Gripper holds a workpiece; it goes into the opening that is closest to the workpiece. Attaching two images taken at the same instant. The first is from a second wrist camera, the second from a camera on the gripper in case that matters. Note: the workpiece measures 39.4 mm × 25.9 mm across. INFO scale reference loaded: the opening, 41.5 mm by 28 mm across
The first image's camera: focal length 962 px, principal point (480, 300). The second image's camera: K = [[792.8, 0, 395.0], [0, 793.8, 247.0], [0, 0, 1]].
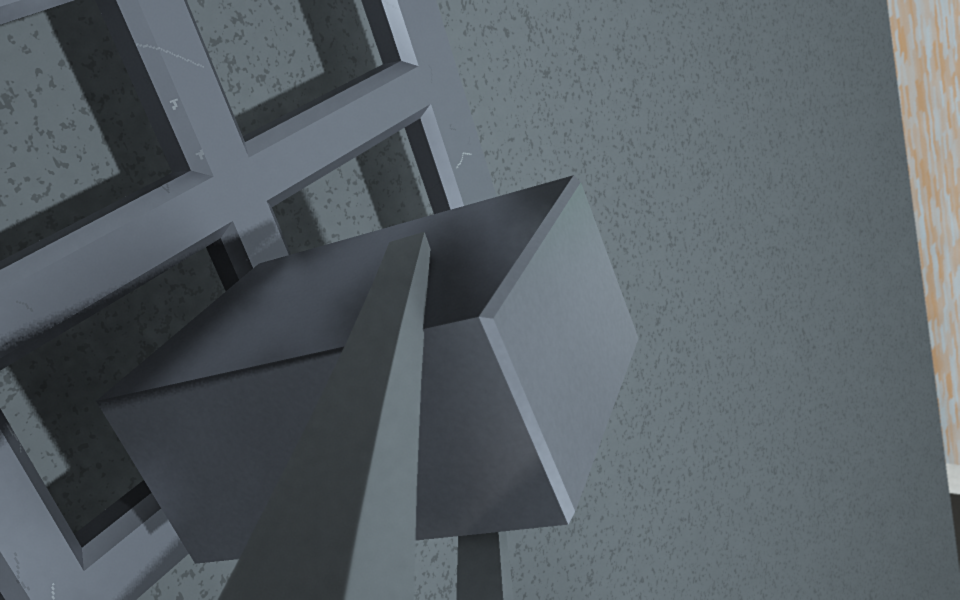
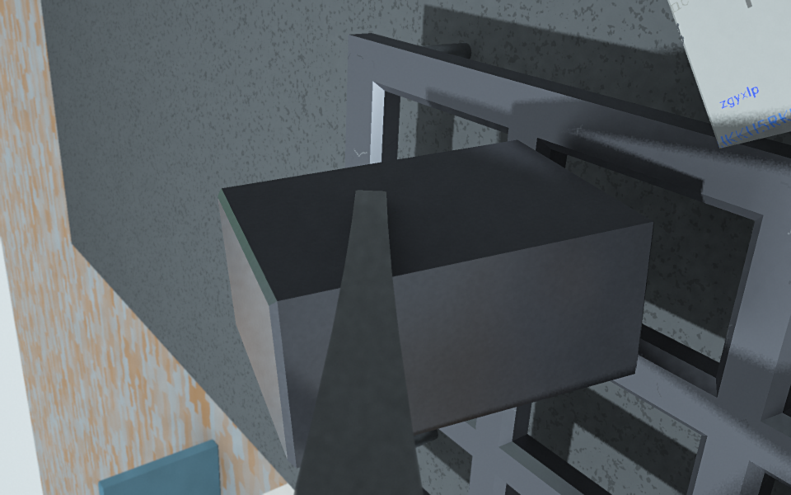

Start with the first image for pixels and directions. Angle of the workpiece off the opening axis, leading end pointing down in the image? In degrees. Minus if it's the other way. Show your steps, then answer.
Leading end at (224, 401)
50 mm back along its center line: (535, 338)
If it were straight, that would be at (498, 439)
The difference has a component of 107.9 px up in the image
At about 8.56 px/mm, that's 107.9 / 8.56 = 12.6 mm
Its tail end leans asin(12.6 / 50) = 15° that way, so its leading end points down in the image
Final answer: 15
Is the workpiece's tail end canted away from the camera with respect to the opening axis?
Yes
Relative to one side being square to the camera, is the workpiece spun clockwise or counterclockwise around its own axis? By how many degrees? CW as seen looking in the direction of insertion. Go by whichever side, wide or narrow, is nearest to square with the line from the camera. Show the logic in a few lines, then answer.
Across its leading end, its midline runs from (185, 330) to (262, 468)
Square to the camera, that would run from (209, 320) to (240, 483)
So it's rolled about 25° counterclockwise
Final answer: 25 deg counterclockwise
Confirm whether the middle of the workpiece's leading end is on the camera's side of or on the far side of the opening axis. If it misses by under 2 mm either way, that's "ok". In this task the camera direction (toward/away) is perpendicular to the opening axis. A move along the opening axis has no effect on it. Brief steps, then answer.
The first image: leading end at (224, 401), opening at (163, 384)
The second image: leading end at (576, 246), opening at (620, 258)
Let g be the gap along the axis, d the offset away from the first image's camera, and s the offset downward in the first image
s ≈ 1.2 mm
In the first image it looks 8.8 mm out along the axis: 0.55 g + 0.83 d - 0.01 s = 8.8
In the second image it looks -4.3 mm across the axis (down is positive): -0.97 d - 0.24 s = -4.3
Solving: g = 9.8 mm, d = 4.1 mm
Final answer: Far side
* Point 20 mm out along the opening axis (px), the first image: (248, 395)
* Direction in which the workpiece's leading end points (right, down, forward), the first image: [-0.87, 0.20, 0.44]
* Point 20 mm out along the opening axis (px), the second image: (541, 285)
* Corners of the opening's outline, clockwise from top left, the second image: (543, 150), (747, 223), (708, 381), (526, 284)
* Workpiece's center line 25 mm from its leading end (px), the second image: (440, 275)
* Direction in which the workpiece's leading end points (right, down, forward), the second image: [0.93, -0.19, 0.30]
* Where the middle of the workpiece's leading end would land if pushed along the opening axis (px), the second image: (613, 234)
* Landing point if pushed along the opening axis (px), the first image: (185, 396)
